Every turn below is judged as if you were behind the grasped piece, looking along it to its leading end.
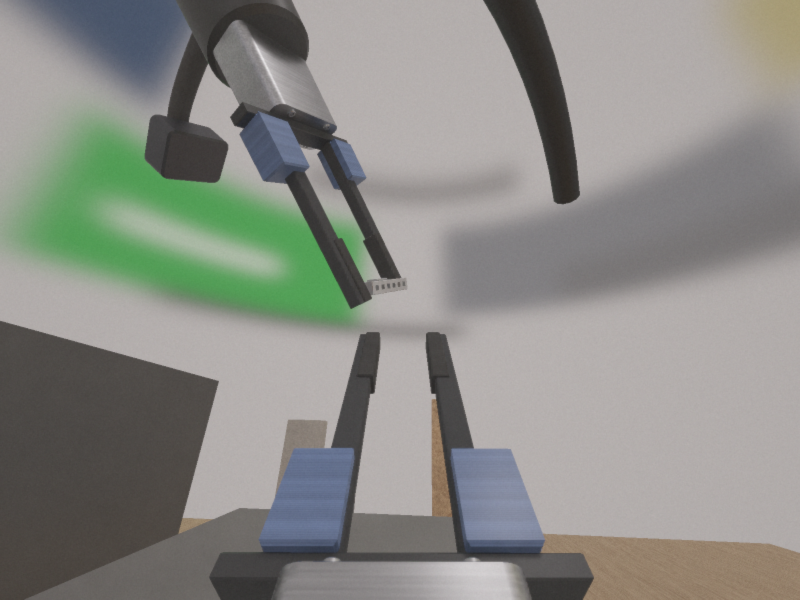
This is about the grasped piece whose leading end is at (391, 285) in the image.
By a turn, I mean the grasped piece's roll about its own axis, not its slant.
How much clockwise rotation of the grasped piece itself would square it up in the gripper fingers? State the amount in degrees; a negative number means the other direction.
8
